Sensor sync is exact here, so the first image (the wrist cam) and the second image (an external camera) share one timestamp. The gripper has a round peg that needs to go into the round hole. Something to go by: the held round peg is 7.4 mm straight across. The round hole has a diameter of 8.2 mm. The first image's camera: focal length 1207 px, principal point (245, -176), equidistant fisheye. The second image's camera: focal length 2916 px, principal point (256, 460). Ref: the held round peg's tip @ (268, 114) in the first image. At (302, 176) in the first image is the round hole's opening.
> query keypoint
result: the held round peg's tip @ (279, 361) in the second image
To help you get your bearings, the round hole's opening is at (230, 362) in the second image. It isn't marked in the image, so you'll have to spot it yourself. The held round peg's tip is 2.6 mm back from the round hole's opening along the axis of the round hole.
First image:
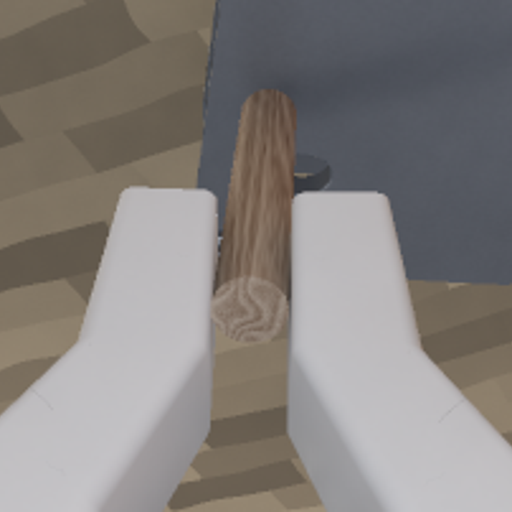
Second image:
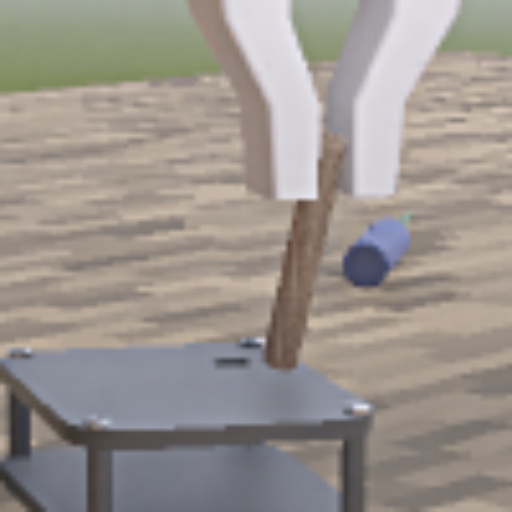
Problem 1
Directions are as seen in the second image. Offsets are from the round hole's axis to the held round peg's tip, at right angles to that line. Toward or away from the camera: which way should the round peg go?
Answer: Away from the camera

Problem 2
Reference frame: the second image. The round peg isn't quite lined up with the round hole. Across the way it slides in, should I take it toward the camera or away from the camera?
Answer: away

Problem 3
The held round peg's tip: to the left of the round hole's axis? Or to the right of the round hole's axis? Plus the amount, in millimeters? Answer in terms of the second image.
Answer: right, 10.4 mm

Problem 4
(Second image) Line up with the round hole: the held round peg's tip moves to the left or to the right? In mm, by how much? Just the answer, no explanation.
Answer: left, 10.4 mm

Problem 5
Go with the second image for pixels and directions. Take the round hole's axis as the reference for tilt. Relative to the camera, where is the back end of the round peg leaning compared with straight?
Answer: Toward the camera

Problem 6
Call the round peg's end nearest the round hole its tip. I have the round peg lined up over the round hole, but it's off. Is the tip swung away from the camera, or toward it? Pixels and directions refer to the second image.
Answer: Away from the camera.

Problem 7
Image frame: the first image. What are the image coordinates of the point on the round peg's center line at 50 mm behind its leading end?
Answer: (250, 299)

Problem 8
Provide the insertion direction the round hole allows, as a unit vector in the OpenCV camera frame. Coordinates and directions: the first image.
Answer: [0.03, -0.48, 0.88]

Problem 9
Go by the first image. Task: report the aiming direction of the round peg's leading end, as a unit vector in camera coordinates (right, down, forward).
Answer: [0.05, -0.13, 0.99]

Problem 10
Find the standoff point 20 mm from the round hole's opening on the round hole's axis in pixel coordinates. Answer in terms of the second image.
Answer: (232, 269)

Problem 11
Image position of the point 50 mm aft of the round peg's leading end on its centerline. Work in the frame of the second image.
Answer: (326, 148)

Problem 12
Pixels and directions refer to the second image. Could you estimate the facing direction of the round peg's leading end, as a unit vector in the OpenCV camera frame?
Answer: [-0.18, 0.83, 0.53]

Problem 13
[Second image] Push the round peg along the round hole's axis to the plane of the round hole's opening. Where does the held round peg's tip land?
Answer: (279, 373)

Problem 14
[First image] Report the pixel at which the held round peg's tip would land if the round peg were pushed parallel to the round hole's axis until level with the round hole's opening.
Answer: (269, 101)

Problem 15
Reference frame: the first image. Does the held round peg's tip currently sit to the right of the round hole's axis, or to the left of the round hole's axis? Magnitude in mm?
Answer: left, 4.7 mm

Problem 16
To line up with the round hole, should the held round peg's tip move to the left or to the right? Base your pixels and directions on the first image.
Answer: right

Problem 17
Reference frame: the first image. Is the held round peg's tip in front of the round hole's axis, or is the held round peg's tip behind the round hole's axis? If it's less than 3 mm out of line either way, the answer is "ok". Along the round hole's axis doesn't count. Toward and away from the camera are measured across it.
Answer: in front

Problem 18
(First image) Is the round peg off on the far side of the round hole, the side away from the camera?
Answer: No
